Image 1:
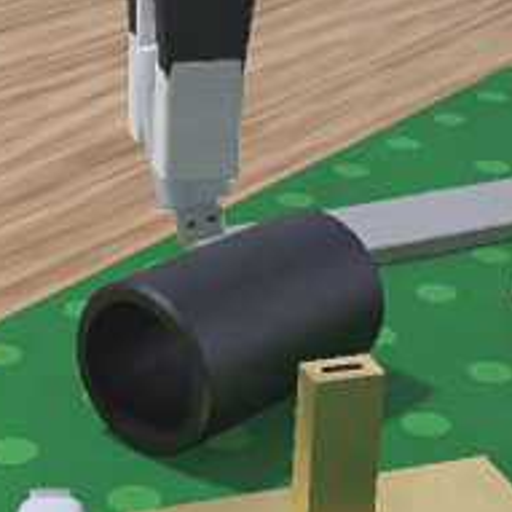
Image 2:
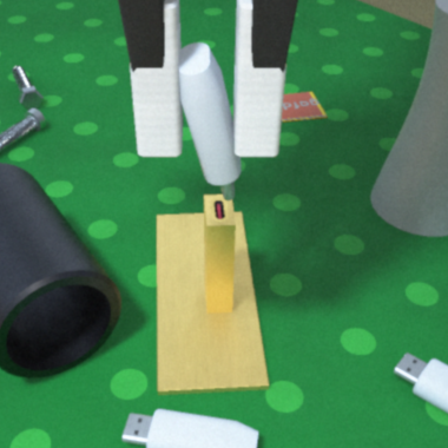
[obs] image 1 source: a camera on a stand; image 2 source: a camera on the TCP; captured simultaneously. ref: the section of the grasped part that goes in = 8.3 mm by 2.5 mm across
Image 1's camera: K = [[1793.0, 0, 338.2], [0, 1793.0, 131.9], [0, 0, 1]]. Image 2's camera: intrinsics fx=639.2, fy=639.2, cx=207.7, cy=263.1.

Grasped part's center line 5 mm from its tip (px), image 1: (197, 211)
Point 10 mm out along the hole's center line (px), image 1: (345, 318)
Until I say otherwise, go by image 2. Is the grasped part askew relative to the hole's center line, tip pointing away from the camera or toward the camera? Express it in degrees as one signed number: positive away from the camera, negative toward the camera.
12
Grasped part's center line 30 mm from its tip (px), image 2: (199, 77)
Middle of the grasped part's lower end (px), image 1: (203, 239)
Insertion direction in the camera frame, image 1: [-0.06, 0.94, 0.33]
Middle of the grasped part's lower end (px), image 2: (228, 187)
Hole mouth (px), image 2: (219, 209)
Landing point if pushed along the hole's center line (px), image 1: (198, 386)
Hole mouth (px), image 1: (342, 368)
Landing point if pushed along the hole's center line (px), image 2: (226, 278)
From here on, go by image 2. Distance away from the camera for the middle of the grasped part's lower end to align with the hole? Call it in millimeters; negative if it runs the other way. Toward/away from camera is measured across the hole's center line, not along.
27.3
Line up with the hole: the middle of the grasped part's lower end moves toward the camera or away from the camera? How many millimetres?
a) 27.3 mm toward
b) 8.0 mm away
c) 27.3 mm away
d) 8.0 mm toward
c
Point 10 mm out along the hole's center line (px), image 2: (219, 180)
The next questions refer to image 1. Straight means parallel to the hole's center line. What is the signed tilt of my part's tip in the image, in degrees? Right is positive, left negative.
14°
